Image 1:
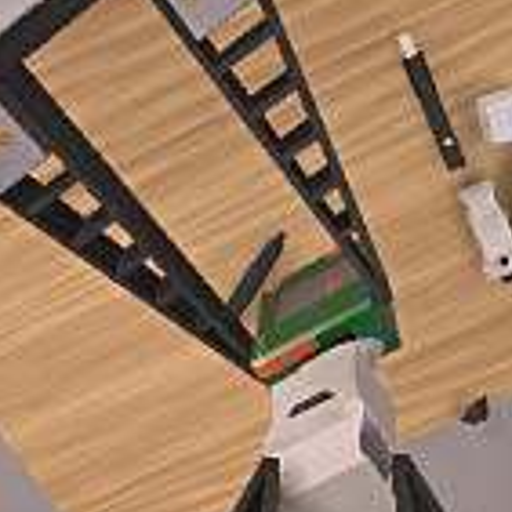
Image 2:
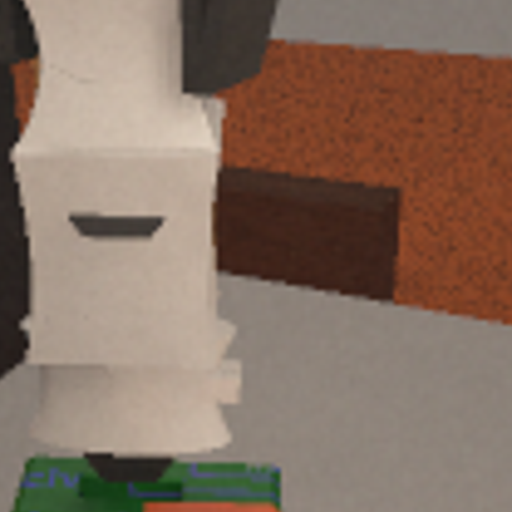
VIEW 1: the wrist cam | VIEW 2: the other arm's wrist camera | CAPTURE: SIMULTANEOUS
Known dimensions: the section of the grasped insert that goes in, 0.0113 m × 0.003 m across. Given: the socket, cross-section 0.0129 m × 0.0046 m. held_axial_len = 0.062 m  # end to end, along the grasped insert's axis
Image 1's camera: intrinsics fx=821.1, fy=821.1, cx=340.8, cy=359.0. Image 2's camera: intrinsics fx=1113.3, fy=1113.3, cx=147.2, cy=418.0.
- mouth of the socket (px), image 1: (333, 352)
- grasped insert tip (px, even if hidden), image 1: (333, 355)
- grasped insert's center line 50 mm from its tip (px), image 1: (336, 471)
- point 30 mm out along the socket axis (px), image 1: (334, 413)
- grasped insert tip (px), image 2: (130, 478)
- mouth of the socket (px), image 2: (130, 487)
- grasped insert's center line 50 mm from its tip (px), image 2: (123, 86)
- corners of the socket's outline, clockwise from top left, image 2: (83, 475), (181, 479), (179, 500), (78, 496)
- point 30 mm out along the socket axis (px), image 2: (126, 274)
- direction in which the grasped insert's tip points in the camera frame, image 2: [0.01, 0.85, 0.53]
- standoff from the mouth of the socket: 1.4 mm
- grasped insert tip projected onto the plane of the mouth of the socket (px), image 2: (130, 486)
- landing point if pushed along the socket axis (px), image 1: (333, 353)
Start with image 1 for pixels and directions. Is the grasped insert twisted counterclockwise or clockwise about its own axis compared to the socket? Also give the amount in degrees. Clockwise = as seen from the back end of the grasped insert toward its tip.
0°
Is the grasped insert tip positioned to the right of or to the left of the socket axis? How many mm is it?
right, 0.1 mm
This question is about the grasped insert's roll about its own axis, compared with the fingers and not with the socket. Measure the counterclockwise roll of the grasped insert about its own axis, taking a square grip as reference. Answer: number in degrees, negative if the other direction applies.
+29
